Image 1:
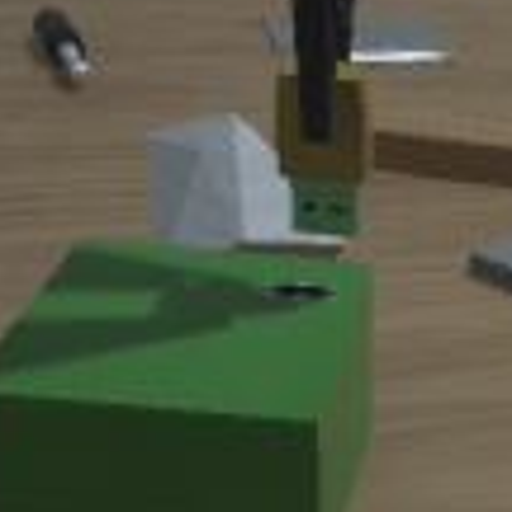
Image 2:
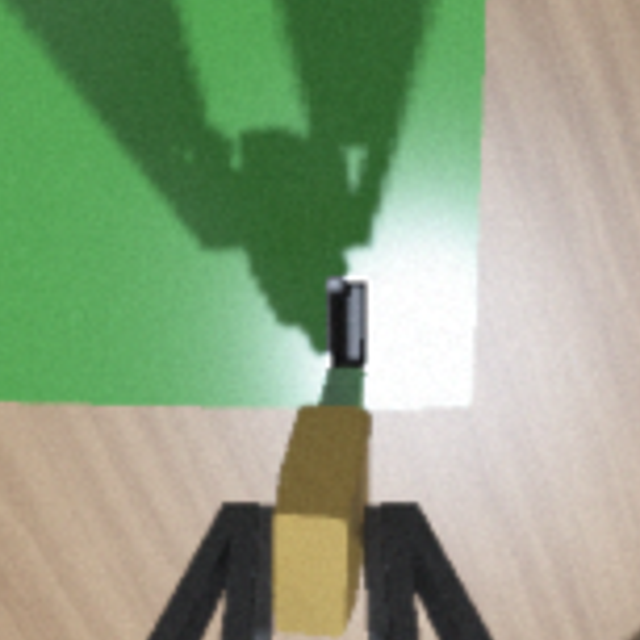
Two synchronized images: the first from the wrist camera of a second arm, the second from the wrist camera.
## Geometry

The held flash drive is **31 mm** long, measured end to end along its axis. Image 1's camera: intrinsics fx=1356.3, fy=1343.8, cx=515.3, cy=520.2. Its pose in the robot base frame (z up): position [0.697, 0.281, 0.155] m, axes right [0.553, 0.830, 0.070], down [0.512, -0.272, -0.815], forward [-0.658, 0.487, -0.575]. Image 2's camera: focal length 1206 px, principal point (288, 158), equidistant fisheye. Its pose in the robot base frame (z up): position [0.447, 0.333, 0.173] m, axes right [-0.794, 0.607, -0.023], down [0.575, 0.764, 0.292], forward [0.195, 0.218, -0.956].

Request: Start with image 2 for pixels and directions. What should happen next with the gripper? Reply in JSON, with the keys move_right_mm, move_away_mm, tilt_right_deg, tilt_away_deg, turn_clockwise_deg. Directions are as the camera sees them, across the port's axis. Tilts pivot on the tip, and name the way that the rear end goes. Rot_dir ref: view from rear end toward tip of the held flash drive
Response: {"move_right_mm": 0.7, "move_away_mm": -4.9, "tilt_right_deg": 7, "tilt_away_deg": 0, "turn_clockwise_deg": 0}
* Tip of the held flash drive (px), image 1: (326, 229)
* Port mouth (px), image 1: (301, 291)
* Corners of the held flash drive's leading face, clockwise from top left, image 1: (296, 220), (360, 226), (356, 239), (292, 233)
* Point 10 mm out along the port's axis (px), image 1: (300, 243)
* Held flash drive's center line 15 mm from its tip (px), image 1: (324, 156)
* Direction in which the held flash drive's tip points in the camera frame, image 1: [-0.07, 0.74, 0.67]
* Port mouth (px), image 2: (348, 325)
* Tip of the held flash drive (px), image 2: (346, 413)
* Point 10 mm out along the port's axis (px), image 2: (350, 362)
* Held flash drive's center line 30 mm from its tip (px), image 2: (312, 569)
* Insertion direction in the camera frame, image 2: [0.02, -0.29, 0.96]
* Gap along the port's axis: 13.3 mm
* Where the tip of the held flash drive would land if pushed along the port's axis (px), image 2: (344, 361)
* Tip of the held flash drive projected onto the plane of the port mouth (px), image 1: (327, 294)
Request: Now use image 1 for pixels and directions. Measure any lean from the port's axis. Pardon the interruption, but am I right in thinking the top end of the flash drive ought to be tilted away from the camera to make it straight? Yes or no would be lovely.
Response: Yes
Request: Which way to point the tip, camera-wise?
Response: Toward the camera.
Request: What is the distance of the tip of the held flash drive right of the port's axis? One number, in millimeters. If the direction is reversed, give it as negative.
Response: +4.8
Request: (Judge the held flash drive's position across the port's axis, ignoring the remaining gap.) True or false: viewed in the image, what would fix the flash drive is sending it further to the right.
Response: False
